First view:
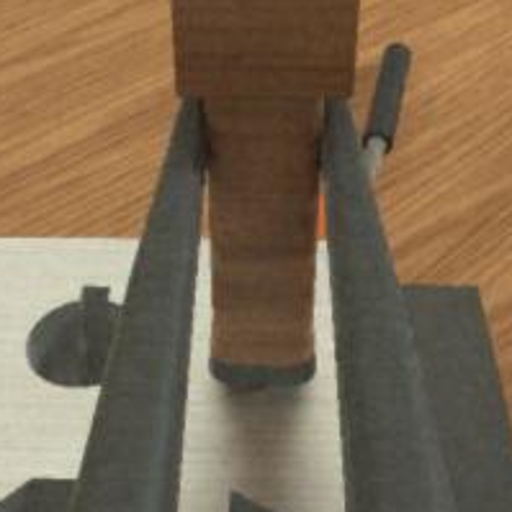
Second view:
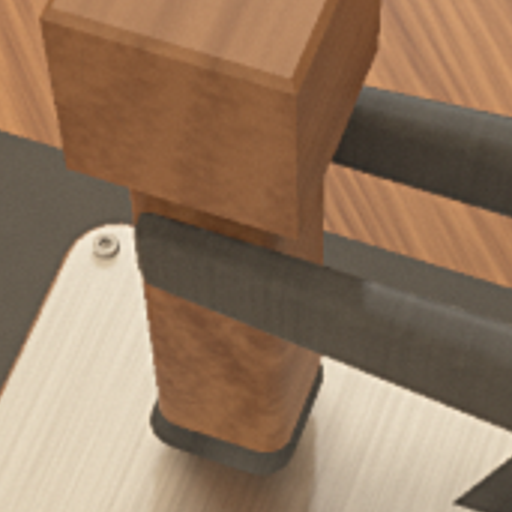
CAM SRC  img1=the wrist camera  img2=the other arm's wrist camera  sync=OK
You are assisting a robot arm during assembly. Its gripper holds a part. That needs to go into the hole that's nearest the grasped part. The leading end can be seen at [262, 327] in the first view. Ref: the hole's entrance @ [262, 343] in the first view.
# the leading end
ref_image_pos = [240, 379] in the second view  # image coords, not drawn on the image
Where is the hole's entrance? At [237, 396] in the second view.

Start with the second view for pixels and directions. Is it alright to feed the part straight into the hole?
Yes. It's lined up and straight, so slide it straight in.
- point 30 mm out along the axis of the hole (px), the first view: [263, 234]
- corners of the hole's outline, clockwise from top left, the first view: [212, 305], [313, 306], [317, 385], [207, 384]
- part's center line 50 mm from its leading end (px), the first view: [264, 126]
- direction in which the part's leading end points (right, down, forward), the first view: [0.01, 0.83, 0.56]
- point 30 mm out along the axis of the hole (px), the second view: [231, 291]
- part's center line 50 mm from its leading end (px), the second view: [229, 183]
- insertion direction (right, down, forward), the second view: [0.00, 0.42, 0.91]
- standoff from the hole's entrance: 6 mm
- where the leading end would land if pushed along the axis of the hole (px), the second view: [241, 397]
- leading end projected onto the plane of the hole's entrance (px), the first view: [262, 346]
